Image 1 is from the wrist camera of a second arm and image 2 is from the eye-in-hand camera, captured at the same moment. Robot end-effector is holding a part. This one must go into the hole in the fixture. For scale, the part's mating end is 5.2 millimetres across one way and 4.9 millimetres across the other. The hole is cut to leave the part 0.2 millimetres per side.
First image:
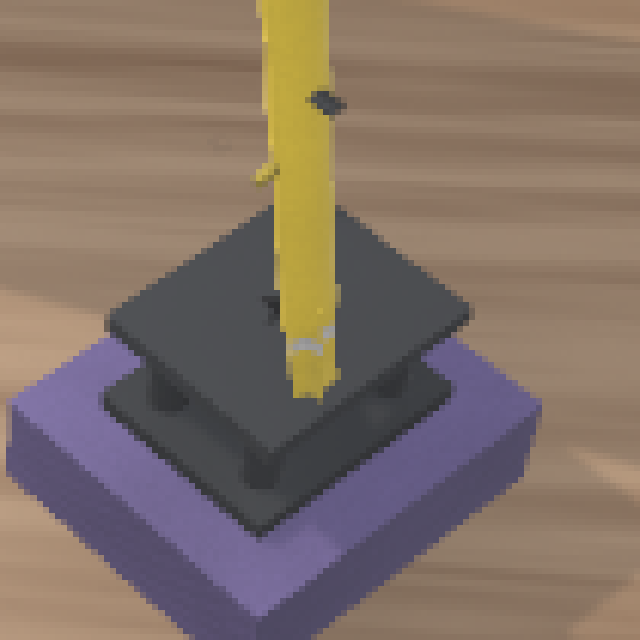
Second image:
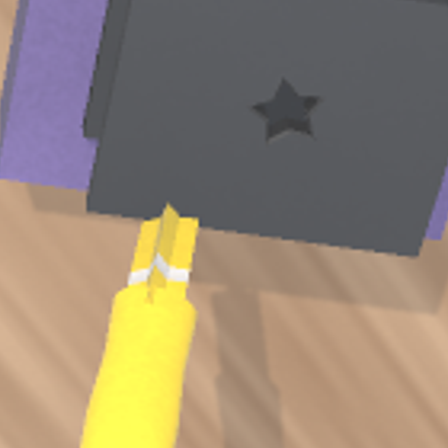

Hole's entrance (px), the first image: (289, 309)
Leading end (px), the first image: (311, 384)
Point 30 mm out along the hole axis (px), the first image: (318, 116)
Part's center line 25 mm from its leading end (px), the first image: (305, 246)
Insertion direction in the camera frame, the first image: [0.02, 0.61, 0.79]
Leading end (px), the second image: (171, 228)
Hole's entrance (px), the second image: (287, 113)
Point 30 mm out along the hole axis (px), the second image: (334, 305)
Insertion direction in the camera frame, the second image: [0.01, -0.50, 0.87]
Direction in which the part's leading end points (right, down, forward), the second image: [0.18, -0.46, 0.87]
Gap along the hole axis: 3.8 mm
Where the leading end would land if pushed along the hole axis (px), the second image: (168, 205)
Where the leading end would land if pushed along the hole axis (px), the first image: (307, 406)
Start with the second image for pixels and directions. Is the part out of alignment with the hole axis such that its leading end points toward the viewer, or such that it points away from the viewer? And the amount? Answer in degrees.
4.3 degrees away
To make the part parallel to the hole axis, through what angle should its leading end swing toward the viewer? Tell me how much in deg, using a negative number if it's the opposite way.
+4.3
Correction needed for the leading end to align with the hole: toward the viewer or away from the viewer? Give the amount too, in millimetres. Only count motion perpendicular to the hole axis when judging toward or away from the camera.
7.5 mm toward
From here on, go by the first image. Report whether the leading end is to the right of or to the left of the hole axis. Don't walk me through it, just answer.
Right
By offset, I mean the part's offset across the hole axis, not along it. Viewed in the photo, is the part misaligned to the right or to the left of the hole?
Right
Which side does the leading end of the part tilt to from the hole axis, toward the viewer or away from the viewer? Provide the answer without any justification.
Away
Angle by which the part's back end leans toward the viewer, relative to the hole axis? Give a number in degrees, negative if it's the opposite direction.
+7.6
